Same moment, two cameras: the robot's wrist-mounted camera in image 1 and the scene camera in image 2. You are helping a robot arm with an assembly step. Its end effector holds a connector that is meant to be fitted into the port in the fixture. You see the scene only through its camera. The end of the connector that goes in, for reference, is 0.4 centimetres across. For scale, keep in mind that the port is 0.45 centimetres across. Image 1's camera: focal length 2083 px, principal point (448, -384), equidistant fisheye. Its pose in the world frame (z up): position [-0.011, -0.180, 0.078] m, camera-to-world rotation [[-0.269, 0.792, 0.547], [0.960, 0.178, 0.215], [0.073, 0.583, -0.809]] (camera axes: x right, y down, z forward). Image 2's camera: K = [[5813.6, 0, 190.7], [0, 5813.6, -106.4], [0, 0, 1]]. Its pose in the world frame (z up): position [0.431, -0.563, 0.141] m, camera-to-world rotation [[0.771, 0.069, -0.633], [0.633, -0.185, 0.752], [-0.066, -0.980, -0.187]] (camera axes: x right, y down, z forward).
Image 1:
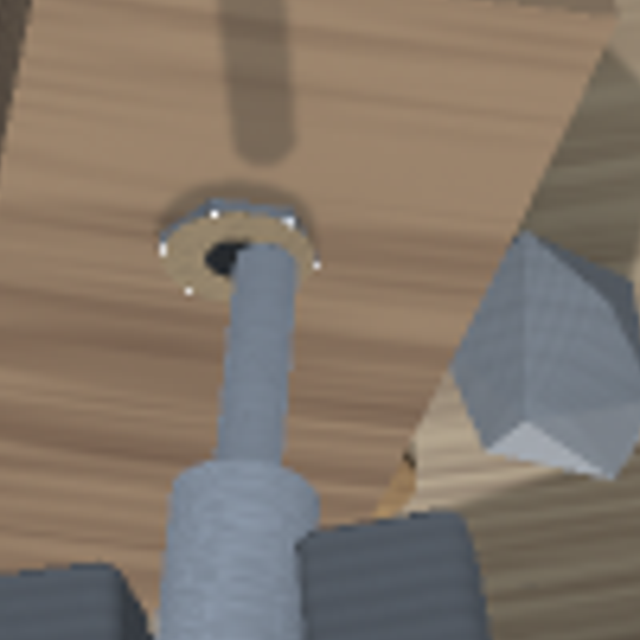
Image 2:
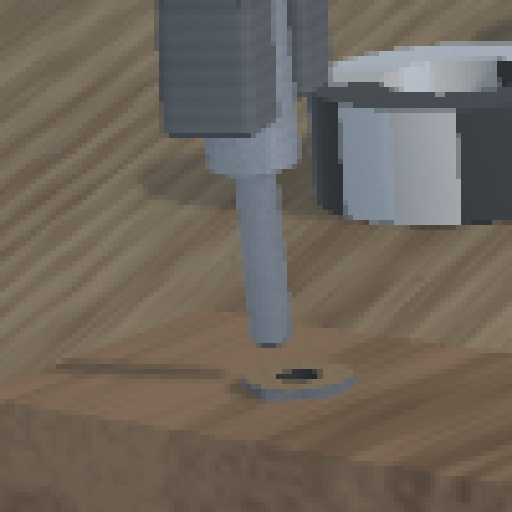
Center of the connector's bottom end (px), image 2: (271, 342)
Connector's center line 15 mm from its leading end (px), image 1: (249, 453)

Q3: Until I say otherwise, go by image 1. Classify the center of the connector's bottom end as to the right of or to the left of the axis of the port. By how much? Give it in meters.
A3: 0.0019 m right

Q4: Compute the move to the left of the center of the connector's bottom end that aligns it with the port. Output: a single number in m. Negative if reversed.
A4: 0.0019
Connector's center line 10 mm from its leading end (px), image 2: (261, 241)
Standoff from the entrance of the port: 0.0024 m
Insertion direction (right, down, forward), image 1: [-0.07, -0.58, 0.81]
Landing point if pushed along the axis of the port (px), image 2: (273, 367)

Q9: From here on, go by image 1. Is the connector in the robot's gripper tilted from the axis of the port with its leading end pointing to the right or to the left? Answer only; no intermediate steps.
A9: Right
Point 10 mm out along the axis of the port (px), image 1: (239, 383)
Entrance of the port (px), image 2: (298, 375)
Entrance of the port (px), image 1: (238, 258)
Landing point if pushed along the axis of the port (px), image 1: (266, 225)

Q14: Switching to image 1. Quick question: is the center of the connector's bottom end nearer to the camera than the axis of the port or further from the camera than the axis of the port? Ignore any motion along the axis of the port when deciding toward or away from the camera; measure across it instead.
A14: Nearer

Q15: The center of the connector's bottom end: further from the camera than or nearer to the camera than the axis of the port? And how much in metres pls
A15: 0.0036 m nearer
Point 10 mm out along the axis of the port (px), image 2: (292, 271)
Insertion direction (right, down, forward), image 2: [0.07, 0.98, 0.19]
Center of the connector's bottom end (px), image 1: (267, 255)

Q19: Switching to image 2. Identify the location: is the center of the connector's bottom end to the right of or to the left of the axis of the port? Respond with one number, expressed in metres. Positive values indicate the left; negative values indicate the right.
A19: 0.0023

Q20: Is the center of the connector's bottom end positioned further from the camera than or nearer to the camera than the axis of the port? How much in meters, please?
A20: 0.0034 m further
